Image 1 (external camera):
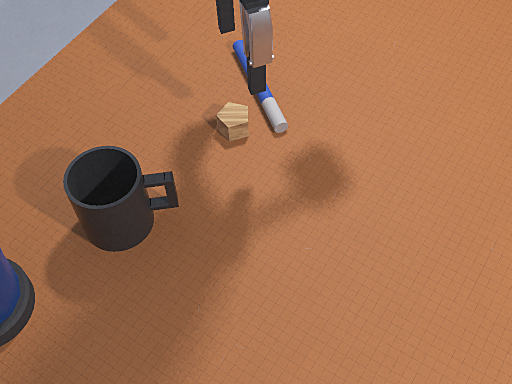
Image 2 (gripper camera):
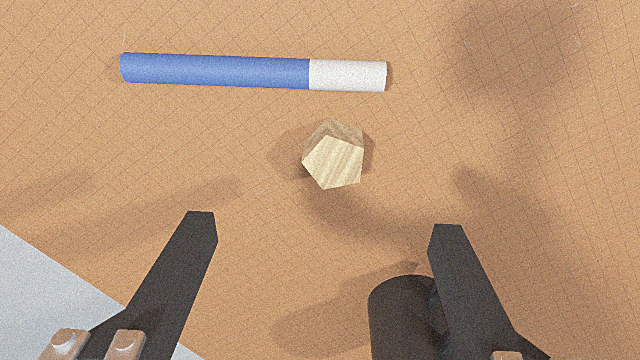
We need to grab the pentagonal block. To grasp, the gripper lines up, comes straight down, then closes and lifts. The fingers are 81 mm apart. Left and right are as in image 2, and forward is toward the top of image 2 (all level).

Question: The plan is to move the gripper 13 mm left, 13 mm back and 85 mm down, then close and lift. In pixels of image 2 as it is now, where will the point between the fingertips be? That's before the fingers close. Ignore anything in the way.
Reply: (305, 153)

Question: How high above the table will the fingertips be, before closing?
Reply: 14 mm

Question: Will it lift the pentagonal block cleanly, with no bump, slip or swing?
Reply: Yes.

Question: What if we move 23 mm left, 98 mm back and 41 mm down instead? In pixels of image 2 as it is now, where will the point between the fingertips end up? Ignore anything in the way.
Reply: (288, 304)

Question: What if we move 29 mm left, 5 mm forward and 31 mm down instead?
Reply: (259, 175)

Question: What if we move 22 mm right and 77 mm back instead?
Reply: (366, 350)

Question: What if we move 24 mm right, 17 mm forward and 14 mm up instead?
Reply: (396, 226)

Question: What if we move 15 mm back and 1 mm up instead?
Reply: (322, 264)

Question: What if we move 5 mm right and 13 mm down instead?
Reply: (337, 212)

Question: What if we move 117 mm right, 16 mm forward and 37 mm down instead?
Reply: (597, 155)

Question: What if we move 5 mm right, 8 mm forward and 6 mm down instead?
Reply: (335, 207)
